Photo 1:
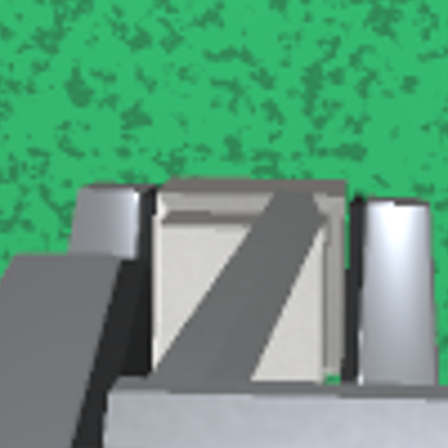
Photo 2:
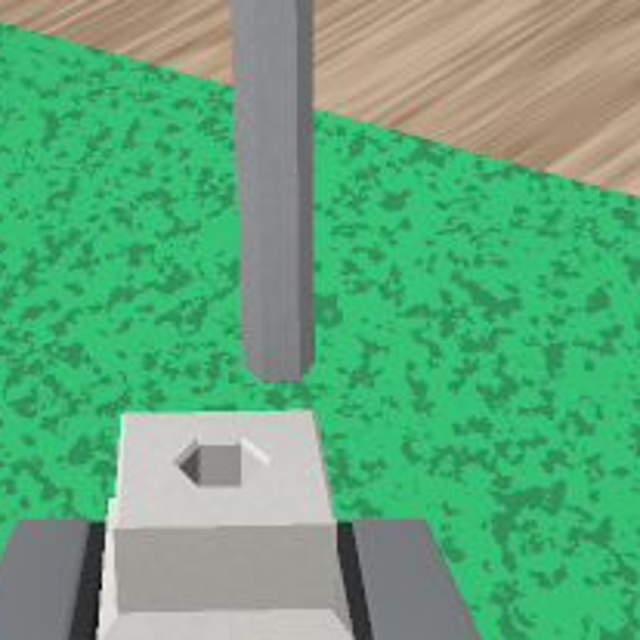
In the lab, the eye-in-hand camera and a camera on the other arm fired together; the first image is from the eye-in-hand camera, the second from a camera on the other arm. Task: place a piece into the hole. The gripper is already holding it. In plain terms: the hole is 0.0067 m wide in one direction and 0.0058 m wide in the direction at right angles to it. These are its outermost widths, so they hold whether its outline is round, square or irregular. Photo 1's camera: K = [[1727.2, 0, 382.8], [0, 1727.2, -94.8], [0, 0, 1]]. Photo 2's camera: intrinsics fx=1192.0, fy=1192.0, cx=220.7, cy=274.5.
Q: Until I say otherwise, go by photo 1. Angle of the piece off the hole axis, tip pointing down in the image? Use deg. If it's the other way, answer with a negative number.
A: 0
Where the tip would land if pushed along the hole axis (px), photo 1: [294, 211]
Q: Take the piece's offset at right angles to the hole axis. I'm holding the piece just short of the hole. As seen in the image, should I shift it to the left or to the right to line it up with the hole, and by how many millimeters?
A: To the left, 5.2 mm
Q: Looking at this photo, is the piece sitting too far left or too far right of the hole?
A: It's sitting too far right.
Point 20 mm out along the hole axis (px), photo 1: [221, 355]
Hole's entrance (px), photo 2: [221, 461]
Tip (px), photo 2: [278, 368]
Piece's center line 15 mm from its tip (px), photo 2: [275, 202]
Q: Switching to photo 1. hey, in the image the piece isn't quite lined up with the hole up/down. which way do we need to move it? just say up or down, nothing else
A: down
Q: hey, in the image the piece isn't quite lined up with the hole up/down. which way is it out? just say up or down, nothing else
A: up
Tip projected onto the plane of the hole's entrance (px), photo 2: [277, 398]
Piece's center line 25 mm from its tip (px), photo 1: [264, 267]
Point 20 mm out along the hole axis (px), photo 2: [222, 224]
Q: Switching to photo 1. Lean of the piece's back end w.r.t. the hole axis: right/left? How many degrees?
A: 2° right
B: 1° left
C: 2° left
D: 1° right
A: C
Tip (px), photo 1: [293, 216]
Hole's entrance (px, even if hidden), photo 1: [240, 304]
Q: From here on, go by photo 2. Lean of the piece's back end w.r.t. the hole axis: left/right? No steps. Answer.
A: Left
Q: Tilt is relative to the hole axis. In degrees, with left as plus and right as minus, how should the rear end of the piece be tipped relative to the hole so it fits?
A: -2°
